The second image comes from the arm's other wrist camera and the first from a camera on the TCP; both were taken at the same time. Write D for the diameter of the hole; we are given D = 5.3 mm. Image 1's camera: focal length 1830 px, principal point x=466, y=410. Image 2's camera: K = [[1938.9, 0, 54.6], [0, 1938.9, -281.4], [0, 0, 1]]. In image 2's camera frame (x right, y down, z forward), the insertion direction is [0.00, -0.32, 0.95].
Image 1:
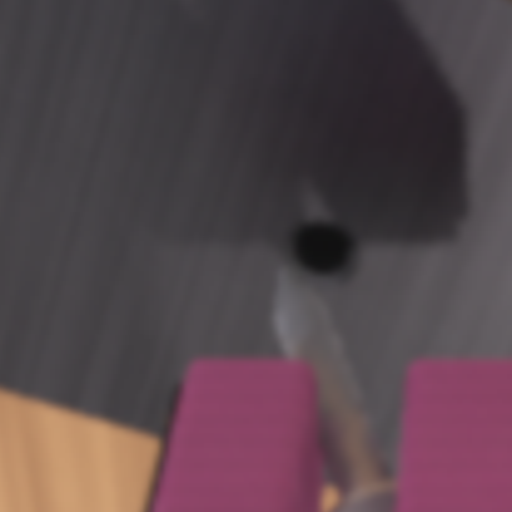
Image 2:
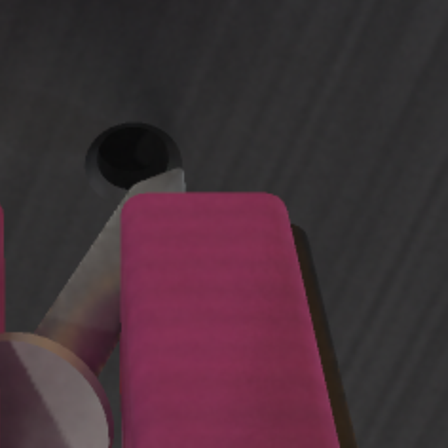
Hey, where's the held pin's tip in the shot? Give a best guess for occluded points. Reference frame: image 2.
x=179, y=172

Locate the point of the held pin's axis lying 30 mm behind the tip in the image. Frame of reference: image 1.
x=367, y=492

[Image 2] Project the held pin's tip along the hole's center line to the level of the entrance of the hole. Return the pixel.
x=177, y=158

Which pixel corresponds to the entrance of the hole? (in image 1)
x=321, y=255

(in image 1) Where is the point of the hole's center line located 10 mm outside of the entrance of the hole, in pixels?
x=311, y=311

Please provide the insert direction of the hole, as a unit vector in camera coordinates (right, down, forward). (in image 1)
[0.02, -0.55, 0.83]

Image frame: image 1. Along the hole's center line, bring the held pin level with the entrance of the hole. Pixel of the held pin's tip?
x=285, y=260

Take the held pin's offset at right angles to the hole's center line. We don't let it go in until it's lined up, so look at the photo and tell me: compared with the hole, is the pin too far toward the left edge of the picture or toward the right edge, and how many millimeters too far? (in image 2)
Toward the right edge, 3.3 mm

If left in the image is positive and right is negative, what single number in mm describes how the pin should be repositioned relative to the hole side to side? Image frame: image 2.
+3.3 mm

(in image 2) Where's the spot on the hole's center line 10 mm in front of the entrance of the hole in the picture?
x=138, y=244

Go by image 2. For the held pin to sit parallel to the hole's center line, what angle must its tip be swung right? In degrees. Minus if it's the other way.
-16.9

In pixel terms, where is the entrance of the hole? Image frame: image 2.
x=133, y=165

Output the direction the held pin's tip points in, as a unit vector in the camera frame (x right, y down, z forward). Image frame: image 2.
[0.31, -0.18, 0.94]

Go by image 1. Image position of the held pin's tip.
x=283, y=269

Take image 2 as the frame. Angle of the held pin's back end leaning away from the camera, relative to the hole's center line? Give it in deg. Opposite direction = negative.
-9.7

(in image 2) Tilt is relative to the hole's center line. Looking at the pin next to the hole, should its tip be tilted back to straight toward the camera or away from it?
Its tip should be tilted back toward the camera.

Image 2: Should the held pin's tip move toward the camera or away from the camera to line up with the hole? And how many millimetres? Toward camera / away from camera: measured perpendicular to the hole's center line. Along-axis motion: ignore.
Away, 0.2 mm

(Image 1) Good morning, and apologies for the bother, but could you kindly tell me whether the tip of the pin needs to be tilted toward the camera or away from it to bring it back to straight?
Away

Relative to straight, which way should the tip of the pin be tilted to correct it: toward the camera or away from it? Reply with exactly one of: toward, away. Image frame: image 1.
away
